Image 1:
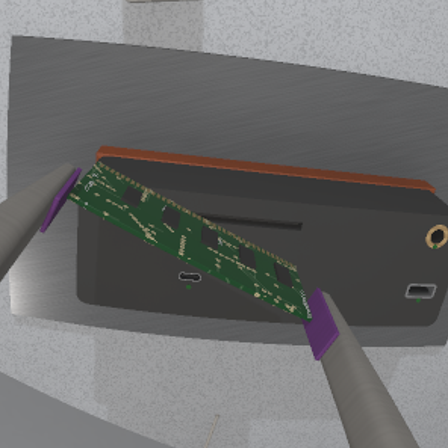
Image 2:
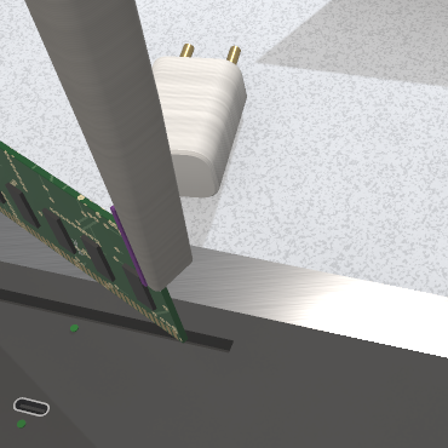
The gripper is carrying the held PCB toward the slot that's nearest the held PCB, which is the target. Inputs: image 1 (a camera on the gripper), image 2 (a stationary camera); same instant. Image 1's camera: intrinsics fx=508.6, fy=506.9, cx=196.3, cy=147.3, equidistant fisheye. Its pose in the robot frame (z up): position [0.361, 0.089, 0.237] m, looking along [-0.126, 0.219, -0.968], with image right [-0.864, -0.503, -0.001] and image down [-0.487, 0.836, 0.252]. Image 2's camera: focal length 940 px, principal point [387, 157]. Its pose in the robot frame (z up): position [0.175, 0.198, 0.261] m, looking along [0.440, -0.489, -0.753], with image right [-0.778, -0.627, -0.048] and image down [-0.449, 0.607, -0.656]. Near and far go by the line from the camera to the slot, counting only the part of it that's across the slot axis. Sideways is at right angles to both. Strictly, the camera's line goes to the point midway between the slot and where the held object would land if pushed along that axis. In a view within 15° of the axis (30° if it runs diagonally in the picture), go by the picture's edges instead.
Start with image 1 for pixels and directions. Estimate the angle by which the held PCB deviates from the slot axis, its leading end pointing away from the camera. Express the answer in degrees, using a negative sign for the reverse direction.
2
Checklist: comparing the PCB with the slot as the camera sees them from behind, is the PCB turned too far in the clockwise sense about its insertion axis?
Yes
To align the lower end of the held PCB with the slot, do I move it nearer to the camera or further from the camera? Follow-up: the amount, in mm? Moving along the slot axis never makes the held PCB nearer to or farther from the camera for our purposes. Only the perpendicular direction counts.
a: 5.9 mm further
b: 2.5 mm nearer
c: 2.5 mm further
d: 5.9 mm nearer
a
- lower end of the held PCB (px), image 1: [198, 217]
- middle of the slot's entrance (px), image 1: [197, 216]
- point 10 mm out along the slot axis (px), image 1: [197, 227]
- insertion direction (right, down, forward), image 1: [0.00, -0.25, 0.97]
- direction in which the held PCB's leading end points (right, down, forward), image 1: [0.03, -0.22, 0.98]
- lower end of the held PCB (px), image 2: [74, 262]
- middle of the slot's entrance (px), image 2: [82, 313]
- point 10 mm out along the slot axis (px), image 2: [71, 292]
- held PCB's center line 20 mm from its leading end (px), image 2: [47, 210]
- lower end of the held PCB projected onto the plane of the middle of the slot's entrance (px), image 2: [91, 294]
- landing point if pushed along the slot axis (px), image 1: [198, 202]
